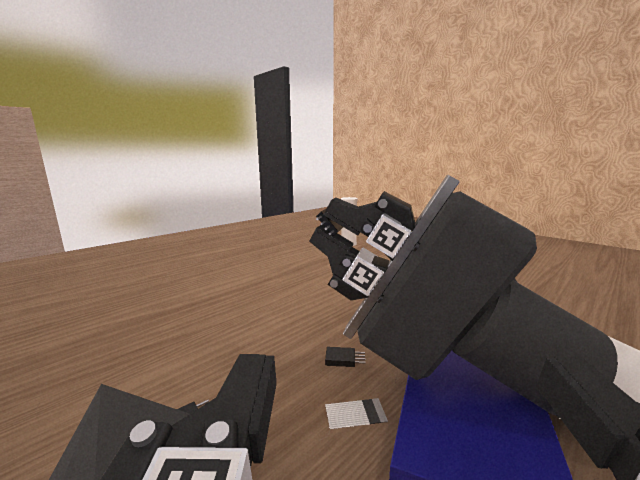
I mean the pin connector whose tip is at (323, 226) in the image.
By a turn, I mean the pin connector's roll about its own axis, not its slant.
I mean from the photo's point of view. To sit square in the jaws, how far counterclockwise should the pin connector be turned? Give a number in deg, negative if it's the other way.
19
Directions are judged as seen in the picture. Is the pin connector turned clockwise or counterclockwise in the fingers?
Clockwise
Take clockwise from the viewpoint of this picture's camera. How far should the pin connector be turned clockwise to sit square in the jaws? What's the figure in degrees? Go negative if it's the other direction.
-19
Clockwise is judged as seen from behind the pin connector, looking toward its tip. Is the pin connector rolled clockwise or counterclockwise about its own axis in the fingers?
Counterclockwise
